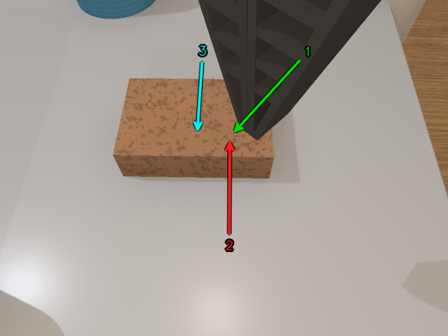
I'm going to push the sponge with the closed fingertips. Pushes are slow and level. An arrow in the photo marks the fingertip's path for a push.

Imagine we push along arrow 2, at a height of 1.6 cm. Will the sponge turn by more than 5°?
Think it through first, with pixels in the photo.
The push goes from (229, 233) to (229, 143).
In the photo, it goes mostly up.
The center of mass is at (197, 126).
The push's line passes right of the center of mass.
Pushing up, right of the center of mass, turns it counterclockwise.
Answer: Yes.
